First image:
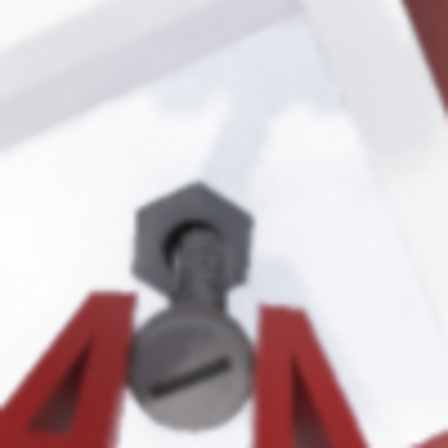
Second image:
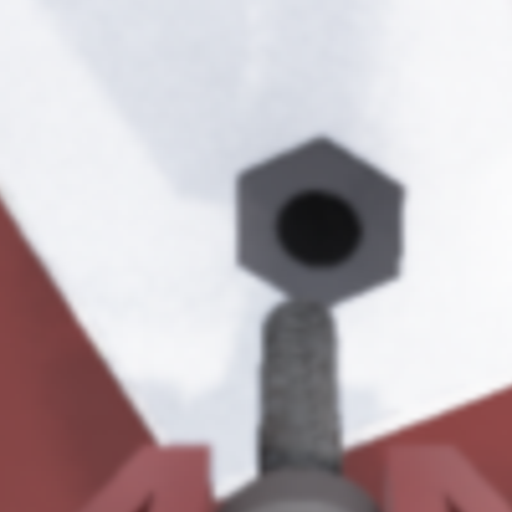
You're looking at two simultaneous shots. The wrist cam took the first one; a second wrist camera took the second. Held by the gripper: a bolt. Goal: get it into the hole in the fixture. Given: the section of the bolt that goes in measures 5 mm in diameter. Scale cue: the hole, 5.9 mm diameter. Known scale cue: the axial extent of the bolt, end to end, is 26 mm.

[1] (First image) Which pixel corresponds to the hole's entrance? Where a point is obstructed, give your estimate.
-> [193, 248]
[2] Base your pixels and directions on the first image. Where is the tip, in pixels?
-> [204, 255]
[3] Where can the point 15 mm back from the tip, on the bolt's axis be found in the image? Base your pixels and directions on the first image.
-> [196, 319]
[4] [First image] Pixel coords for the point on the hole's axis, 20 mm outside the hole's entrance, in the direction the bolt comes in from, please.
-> [217, 331]
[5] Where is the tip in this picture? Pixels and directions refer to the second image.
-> [300, 329]
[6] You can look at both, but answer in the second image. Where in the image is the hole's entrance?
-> [318, 229]
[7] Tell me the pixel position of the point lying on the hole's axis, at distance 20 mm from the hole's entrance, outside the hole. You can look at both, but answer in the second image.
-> [269, 382]
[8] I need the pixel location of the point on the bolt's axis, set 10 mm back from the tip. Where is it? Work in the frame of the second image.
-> [299, 413]
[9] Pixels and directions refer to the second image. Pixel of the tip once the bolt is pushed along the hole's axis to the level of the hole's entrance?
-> [320, 265]
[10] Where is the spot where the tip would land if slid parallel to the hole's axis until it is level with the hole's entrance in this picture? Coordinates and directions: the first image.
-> [194, 221]
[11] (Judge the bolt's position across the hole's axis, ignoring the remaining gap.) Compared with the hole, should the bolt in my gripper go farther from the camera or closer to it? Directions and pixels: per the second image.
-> It should go closer to the camera.
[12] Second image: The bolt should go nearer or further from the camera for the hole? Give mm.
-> Nearer, 2.5 mm.
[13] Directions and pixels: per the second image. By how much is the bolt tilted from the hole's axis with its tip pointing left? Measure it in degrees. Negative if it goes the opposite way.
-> 8.0
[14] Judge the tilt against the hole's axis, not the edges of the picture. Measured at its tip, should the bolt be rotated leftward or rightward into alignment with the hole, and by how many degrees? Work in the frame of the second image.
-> Rightward, 8.0°
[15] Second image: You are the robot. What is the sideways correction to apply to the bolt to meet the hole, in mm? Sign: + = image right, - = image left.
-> -0.8 mm
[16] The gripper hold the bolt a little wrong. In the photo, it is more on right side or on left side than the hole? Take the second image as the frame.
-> Right side
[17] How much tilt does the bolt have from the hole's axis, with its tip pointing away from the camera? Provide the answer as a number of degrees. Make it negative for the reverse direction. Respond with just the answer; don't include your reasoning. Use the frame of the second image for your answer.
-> 2.4
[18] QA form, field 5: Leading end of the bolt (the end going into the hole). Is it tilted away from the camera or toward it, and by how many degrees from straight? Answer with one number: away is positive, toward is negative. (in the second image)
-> 2.4°
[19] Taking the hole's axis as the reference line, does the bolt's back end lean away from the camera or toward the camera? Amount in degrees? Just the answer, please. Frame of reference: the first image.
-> 2.7° toward
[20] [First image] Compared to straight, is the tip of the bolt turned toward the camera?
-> No
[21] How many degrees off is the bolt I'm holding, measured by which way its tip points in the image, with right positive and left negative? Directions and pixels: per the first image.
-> 7.9°
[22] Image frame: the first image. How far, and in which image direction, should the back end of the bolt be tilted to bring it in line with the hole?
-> 7.9° to the right
